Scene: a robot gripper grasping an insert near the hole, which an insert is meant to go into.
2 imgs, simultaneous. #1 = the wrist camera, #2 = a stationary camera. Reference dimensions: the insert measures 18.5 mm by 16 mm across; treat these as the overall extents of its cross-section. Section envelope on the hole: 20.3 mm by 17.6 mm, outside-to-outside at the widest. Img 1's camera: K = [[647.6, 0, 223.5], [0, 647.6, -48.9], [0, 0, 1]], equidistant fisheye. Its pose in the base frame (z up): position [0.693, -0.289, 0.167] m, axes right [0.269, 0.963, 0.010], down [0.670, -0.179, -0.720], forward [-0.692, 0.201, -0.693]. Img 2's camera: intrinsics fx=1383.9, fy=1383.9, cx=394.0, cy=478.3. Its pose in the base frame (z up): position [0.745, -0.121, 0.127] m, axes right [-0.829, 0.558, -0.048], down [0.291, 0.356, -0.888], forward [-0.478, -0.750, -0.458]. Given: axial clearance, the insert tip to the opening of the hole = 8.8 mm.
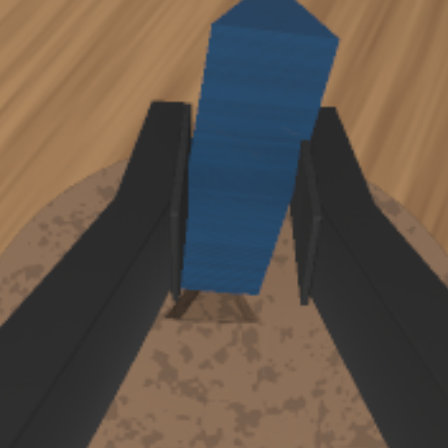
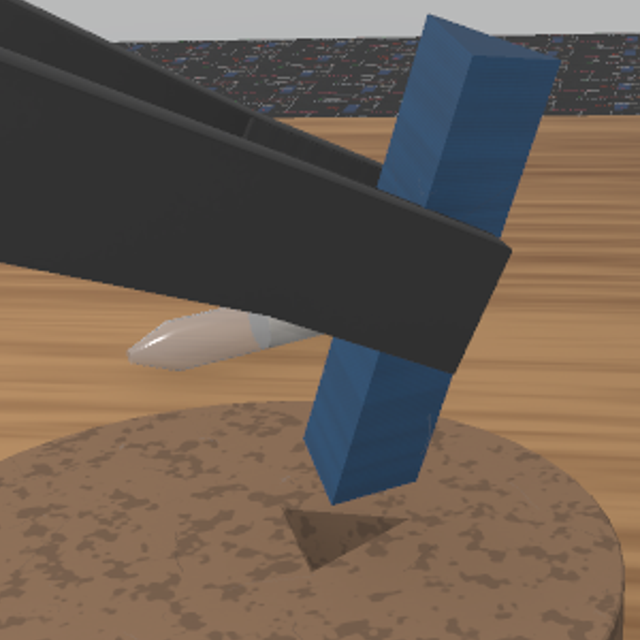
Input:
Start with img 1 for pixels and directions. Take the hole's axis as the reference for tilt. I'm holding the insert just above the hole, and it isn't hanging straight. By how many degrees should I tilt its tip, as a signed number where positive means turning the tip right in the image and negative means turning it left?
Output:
8°

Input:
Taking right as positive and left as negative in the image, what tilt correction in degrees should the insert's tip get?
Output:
8°

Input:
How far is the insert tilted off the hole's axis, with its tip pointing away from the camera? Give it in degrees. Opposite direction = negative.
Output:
-17

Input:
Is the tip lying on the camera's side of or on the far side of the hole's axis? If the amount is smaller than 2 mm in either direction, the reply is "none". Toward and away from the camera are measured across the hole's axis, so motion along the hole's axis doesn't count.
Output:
Far side

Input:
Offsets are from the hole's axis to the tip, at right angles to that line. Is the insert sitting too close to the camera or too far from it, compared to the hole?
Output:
Too far

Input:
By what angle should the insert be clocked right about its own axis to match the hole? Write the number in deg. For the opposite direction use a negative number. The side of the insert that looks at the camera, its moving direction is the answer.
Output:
-1
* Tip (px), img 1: [213, 271]
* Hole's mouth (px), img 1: [213, 294]
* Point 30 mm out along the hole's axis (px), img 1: [212, 250]
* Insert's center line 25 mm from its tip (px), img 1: [232, 194]
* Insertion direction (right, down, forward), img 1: [-0.01, 0.72, 0.69]
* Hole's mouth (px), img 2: [336, 529]
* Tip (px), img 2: [350, 474]
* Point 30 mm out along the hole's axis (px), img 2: [321, 343]
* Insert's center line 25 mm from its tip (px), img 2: [398, 324]
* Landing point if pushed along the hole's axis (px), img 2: [354, 526]
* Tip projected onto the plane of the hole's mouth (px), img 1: [214, 283]
